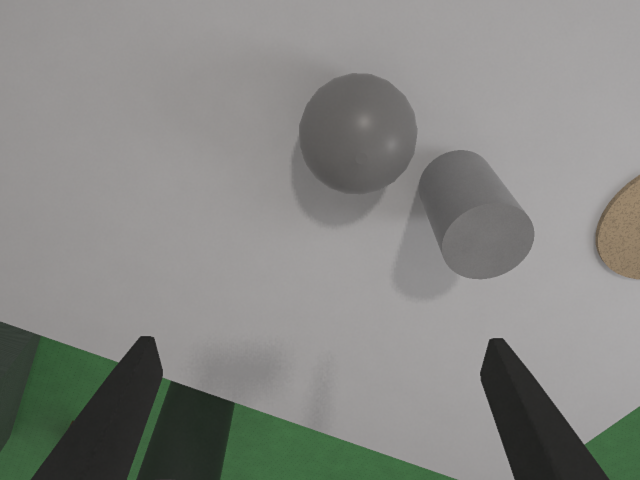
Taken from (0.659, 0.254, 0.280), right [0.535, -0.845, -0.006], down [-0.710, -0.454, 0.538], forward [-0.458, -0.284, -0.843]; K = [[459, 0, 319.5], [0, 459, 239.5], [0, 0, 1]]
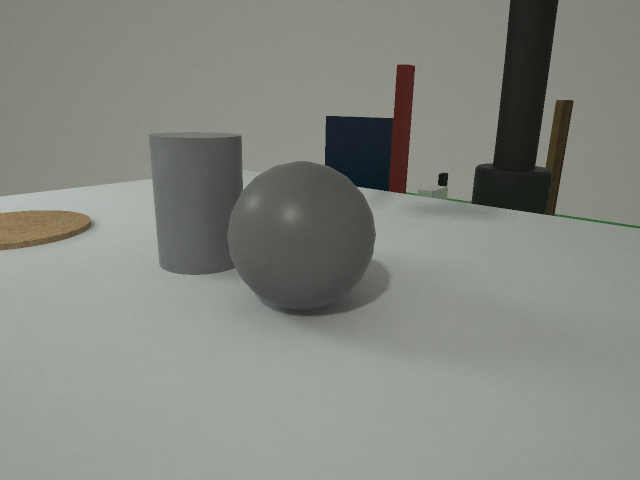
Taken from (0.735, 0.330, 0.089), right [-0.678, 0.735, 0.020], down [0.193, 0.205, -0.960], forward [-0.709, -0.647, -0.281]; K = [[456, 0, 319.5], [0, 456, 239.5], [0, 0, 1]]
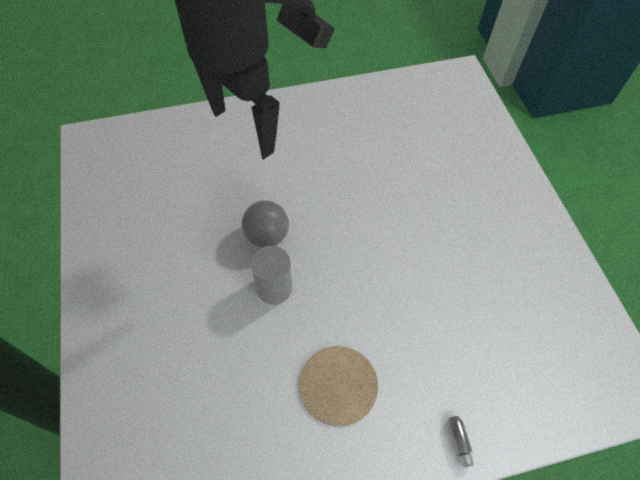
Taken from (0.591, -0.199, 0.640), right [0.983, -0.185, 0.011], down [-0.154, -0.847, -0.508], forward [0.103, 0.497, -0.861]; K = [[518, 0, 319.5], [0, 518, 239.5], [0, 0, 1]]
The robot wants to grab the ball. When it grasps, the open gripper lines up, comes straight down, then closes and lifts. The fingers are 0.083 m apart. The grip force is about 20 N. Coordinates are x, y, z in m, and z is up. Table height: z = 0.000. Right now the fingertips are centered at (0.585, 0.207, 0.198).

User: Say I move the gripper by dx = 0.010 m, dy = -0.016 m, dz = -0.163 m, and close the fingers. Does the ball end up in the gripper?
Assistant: Yes.

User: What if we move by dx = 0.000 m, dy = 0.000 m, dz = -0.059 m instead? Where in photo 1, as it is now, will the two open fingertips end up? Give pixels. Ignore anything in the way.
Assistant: (207, 233) and (436, 234)

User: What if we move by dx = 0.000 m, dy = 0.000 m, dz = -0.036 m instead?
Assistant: (192, 271) and (451, 272)

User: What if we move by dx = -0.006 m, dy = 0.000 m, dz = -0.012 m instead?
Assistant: (163, 335) and (456, 337)
